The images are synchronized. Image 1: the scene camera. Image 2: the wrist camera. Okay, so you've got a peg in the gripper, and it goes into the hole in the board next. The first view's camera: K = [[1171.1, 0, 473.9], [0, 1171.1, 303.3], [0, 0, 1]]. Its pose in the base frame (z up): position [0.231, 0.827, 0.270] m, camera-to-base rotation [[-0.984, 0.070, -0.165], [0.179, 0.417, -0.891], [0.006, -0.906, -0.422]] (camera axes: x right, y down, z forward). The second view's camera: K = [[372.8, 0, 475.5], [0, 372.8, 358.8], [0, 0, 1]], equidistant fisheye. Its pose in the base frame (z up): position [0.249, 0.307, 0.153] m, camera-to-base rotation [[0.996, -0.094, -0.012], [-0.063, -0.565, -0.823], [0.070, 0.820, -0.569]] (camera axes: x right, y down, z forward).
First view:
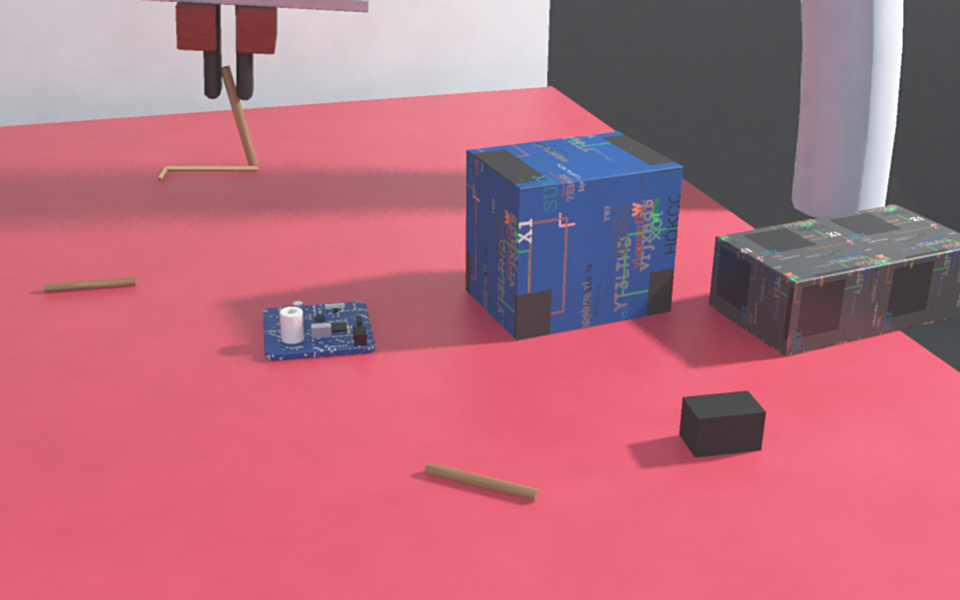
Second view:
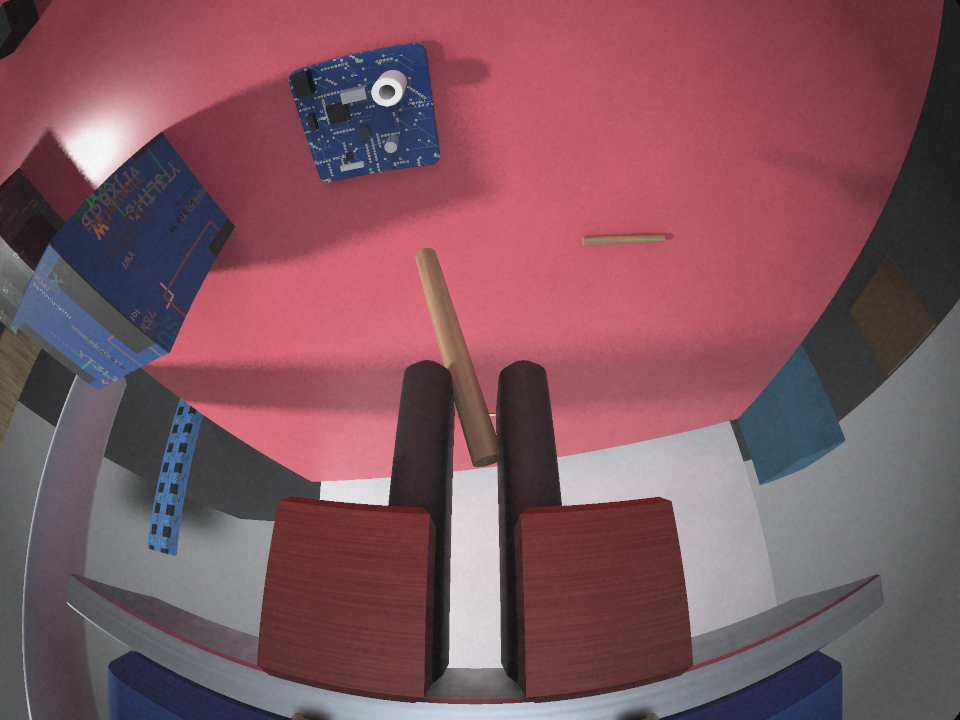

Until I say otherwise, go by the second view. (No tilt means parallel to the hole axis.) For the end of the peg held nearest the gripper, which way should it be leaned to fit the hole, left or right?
left
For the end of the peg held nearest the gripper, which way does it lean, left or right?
right
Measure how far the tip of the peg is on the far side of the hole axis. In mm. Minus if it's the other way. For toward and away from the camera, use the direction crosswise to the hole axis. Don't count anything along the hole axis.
+16
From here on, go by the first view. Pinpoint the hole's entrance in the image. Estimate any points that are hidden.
(290, 311)
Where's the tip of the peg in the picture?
(253, 164)
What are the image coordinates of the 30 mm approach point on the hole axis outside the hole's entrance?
(287, 257)
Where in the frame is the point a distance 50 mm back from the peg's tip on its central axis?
(224, 67)
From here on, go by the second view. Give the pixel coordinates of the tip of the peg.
(425, 256)
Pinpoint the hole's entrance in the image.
(387, 92)
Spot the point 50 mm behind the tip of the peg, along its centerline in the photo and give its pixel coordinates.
(487, 459)
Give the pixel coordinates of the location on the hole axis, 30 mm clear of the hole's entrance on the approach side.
(374, 116)
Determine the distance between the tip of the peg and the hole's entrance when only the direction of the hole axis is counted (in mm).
72 mm
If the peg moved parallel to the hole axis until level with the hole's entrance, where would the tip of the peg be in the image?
(432, 141)
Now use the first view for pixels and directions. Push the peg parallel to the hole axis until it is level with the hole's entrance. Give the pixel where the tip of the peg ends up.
(263, 294)
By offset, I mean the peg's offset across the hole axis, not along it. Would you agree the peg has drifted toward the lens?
No
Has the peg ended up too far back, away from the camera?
Yes
